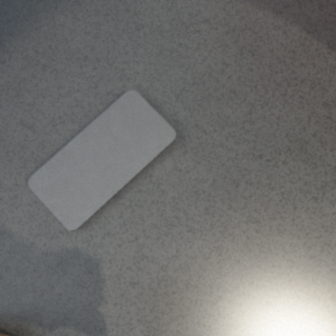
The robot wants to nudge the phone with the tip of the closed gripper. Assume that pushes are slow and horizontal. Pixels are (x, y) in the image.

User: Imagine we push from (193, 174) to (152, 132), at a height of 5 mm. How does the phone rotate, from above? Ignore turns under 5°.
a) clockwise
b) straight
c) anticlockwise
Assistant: c
